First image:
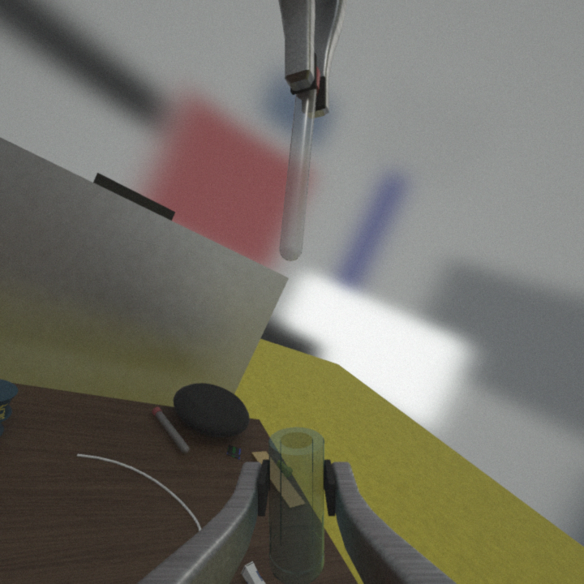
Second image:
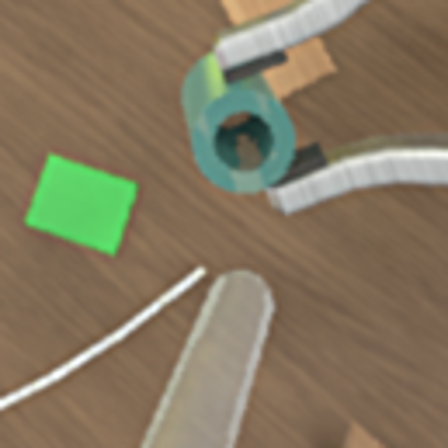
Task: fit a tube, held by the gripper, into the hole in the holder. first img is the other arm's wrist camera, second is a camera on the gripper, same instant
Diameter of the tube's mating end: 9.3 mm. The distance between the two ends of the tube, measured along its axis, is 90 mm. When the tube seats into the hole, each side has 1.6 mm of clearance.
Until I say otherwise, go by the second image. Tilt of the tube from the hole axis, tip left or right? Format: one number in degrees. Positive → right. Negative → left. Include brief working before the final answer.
Tip at (244, 293)
30 mm back along its center line: (214, 376)
If it were straight, that would be at (267, 381)
The difference has a component of 49.5 px left
At about 7.97 px/mm, that's 49.5 / 7.97 = 6.2 mm
Its tail end leans asin(6.2 / 30) = 12° that way, so its tip points right
=> +12
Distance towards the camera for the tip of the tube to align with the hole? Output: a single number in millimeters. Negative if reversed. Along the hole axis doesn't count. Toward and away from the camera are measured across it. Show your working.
The second image: tip at (244, 293), hole at (243, 141)
The first image: tip at (289, 260), hole at (296, 439)
Let g be the gap along the axis, d the offset away from the second image's camera, and s the offset to the right in the second image
s ≈ -8.0 mm
In the second image it looks 20.4 mm out along the axis: 0.26 g + 0.97 d + 0.06 s = 20.4
In the first image it looks 65.6 mm out along the axis: 0.89 g + 0.02 d - 0.45 s = 65.6
Solving: g = 69.6 mm, d = 2.9 mm
=> +2.9
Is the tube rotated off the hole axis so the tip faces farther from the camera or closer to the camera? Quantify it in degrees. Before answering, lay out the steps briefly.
Tip at (244, 293)
30 mm back along its center line: (214, 376)
If it were straight, that would be at (267, 381)
The difference has a component of 18.8 px closer to the camera
At about 7.93 px/mm, that's 18.8 / 7.93 = 2.4 mm
Its tail end leans asin(2.4 / 30) = 5° that way, so its tip points farther from the camera
=> Farther, 5°
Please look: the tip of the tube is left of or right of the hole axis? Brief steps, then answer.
Tip at (244, 293), hole at (243, 141)
Gap along the axis ≈ 69.4 mm
Pushed straight in, it lands at (211, 169)
Its miss has a component of 39.2 px left
Scale that way ≈ 4.88 px/mm
Offset = 39.2 / 4.88 = 8.0 mm
=> Left
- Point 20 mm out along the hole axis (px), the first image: (296, 387)
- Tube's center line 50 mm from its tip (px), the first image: (300, 151)
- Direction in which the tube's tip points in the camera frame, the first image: [-0.09, 0.98, -0.18]
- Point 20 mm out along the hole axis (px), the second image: (254, 167)
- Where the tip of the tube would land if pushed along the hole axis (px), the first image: (289, 429)
